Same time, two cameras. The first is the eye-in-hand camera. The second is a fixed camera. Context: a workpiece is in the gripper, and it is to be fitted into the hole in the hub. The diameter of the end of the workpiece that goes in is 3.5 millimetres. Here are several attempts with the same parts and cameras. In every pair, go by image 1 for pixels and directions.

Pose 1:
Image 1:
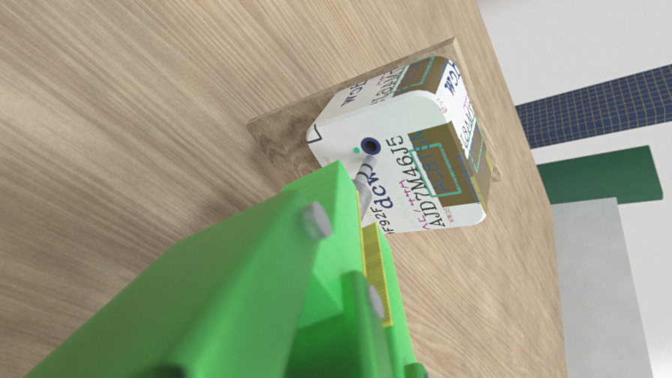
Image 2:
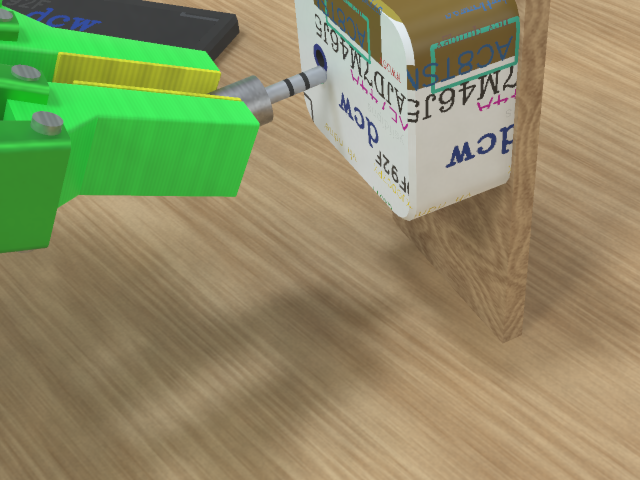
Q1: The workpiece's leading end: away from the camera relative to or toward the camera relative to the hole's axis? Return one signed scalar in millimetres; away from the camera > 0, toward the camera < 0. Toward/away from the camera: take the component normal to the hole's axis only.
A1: 3
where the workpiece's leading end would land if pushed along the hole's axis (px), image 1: (372, 156)

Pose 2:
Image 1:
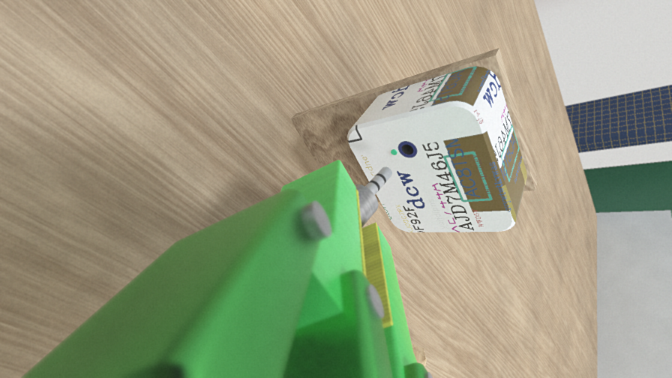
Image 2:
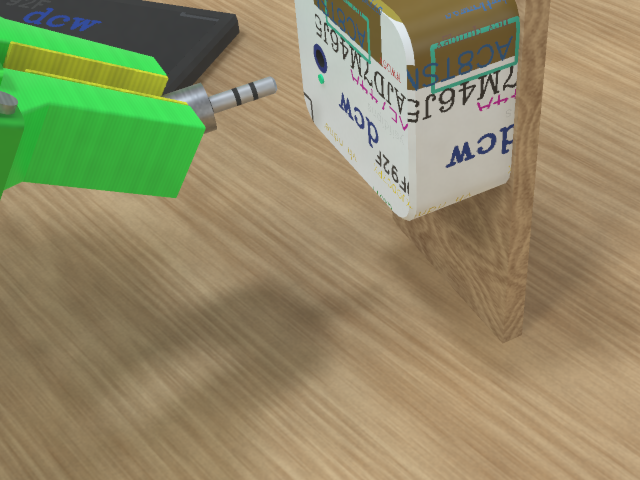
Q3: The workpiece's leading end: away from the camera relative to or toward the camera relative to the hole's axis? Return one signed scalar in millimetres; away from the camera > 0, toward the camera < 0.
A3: 2
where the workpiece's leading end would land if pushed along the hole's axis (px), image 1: (400, 150)
